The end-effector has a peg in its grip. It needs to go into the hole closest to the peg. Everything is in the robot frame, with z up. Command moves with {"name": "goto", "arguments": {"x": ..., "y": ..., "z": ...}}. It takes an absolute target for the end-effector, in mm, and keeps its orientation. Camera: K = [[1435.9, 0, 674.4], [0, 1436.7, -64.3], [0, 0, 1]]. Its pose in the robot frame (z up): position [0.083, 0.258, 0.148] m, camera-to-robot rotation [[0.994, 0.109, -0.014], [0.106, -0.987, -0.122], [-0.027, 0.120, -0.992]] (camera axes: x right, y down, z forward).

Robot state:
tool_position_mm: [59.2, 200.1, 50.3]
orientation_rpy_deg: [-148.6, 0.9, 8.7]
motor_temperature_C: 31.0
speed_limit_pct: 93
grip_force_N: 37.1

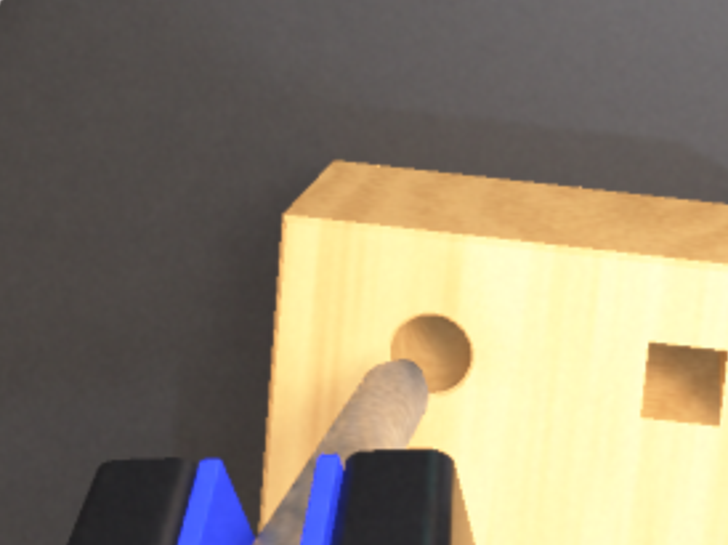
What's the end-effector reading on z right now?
50.3

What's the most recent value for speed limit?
93%

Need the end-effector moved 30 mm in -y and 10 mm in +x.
{"name": "goto", "arguments": {"x": 69.2, "y": 170.1, "z": 50.3}}

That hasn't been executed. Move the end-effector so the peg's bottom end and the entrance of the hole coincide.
{"name": "goto", "arguments": {"x": 61.4, "y": 202.6, "z": 50.1}}
